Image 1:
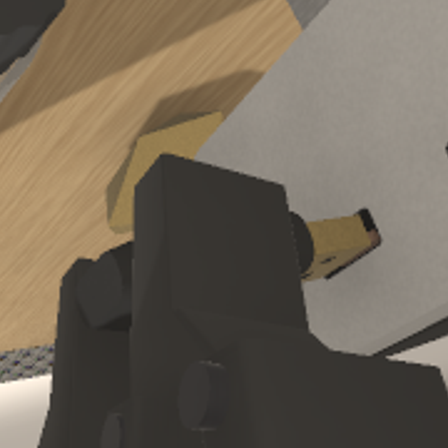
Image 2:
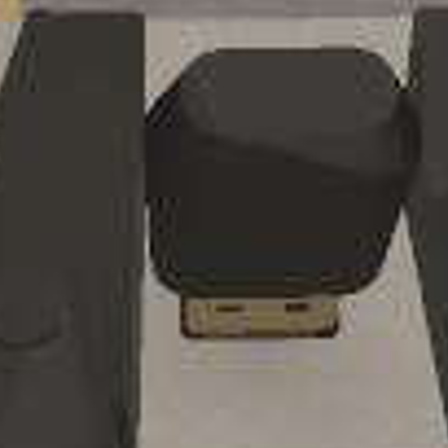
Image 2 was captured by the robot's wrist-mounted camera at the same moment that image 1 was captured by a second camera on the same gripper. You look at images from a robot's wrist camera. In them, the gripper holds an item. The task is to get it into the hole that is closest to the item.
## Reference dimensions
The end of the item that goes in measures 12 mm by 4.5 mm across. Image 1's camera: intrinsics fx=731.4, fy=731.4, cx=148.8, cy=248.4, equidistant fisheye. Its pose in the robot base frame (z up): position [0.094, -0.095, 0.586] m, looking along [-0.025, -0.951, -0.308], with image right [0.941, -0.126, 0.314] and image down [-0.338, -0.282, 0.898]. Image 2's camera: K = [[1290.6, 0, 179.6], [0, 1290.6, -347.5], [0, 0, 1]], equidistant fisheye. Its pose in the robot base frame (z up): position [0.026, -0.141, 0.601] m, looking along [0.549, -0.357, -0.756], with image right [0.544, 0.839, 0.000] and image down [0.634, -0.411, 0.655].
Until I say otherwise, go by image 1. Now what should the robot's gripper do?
It's lined up and straight, so push it straight in.
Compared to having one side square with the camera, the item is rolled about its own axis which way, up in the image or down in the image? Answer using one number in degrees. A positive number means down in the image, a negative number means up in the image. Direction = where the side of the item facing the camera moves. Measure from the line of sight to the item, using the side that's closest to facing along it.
-17.7
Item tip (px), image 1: [339, 247]
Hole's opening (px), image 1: [345, 244]
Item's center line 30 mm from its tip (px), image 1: [154, 281]
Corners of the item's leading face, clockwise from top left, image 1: [309, 251], [359, 213], [373, 243], [320, 279]
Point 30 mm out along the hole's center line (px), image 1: [163, 277]
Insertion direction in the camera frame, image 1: [0.86, -0.13, 0.50]
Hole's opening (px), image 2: [259, 308]
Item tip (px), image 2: [259, 306]
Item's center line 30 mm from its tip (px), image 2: [281, 145]
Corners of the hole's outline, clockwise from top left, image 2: [184, 282], [333, 279], [337, 334], [184, 337]
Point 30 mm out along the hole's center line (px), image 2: [283, 151]
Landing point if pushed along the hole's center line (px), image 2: [258, 311]
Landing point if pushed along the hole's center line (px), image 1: [345, 246]
